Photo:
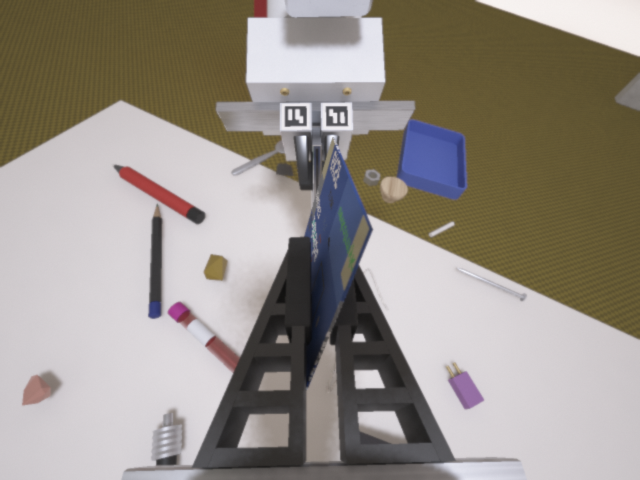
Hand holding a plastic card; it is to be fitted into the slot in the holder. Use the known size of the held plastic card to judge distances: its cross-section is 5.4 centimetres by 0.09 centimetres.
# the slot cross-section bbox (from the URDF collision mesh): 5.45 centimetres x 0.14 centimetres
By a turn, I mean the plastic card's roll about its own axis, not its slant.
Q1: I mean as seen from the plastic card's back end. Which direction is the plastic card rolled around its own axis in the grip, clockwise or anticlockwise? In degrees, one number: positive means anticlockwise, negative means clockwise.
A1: -16

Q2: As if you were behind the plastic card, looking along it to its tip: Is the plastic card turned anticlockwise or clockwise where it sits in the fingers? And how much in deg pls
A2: 16° clockwise

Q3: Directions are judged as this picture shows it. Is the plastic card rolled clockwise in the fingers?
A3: Yes
